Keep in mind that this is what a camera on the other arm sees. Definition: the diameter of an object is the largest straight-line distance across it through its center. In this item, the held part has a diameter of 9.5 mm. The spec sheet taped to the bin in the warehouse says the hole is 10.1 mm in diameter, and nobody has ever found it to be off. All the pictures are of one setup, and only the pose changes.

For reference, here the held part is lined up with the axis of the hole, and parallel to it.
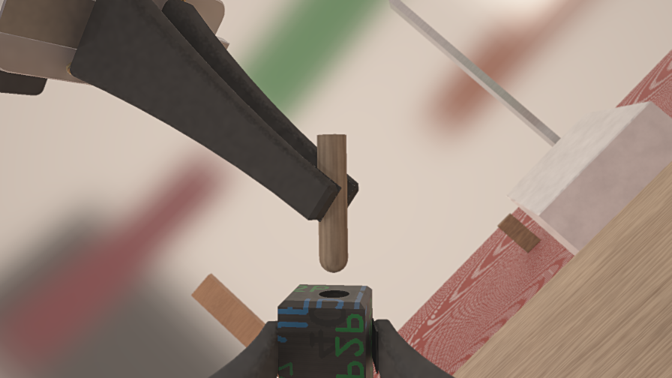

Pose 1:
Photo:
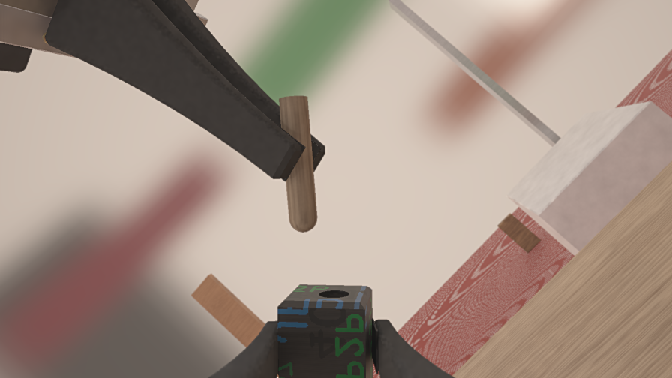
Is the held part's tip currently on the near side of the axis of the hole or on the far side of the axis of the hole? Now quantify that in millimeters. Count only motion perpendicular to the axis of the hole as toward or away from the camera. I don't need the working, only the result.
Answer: far side, 4.8 mm
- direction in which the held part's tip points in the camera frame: [0.08, 1.00, 0.04]

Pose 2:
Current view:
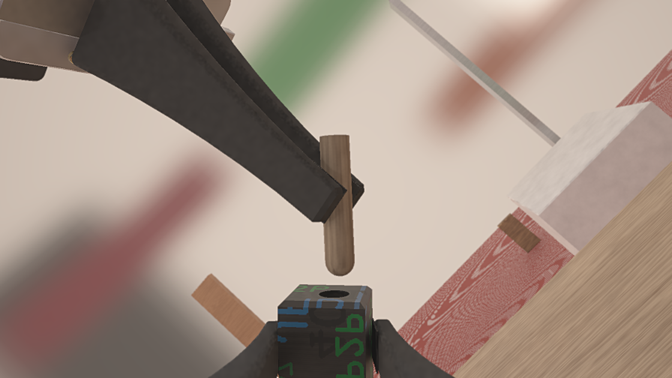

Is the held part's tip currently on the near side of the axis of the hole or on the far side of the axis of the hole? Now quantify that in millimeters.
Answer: near side, 3.4 mm
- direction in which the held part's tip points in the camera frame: [0.04, 1.00, 0.01]

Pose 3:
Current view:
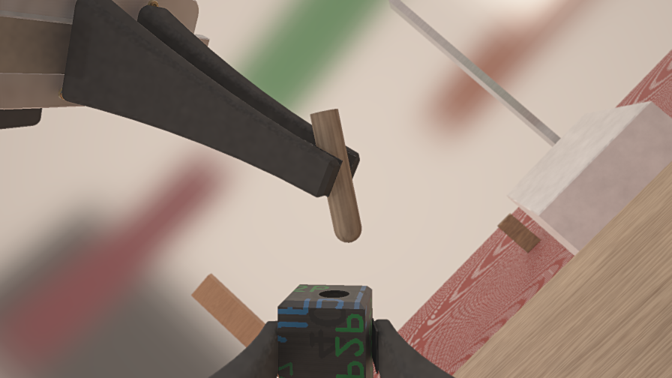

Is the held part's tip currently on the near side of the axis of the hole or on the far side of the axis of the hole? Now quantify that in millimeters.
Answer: far side, 6.6 mm
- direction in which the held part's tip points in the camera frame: [0.20, 0.98, 0.10]

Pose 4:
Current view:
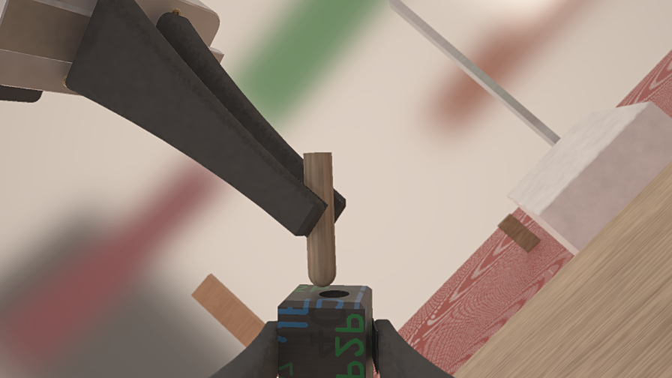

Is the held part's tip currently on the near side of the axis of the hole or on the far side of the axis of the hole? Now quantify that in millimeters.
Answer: far side, 3.7 mm
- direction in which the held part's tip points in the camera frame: [0.04, 1.00, 0.03]
